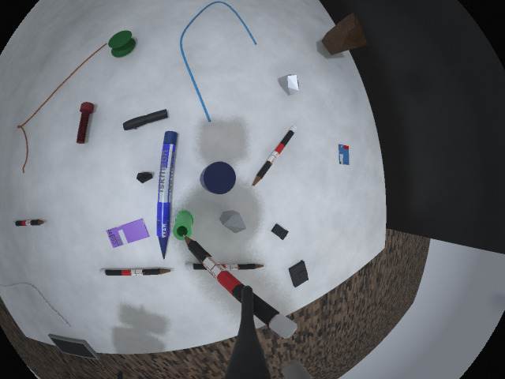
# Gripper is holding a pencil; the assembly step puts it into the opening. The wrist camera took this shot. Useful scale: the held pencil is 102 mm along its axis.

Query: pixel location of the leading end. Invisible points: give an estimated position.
(183, 235)
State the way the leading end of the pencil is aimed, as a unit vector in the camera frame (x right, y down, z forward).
[-0.66, -0.22, 0.72]
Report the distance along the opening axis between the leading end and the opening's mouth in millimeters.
Unclear from this far: probably 0 to 14 mm. A closer look would help.
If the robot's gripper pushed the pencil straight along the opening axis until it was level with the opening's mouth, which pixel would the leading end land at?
(184, 231)
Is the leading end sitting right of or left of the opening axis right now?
right
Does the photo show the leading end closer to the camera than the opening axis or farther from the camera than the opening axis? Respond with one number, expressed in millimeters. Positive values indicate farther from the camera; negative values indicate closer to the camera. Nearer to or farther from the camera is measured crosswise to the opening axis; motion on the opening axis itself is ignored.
0
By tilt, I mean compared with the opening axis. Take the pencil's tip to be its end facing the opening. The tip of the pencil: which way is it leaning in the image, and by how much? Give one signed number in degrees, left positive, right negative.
25°
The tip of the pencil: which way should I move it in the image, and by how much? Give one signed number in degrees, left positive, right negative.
-25°
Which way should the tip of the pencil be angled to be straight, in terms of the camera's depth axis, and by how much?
Away from the camera, 5°
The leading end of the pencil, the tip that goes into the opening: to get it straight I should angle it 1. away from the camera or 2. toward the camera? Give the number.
1
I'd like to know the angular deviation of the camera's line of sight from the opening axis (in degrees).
16
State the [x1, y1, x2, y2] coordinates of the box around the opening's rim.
[176, 226, 187, 236]
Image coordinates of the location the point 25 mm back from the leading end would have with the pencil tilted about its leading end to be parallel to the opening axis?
(182, 246)
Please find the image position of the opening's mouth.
(182, 231)
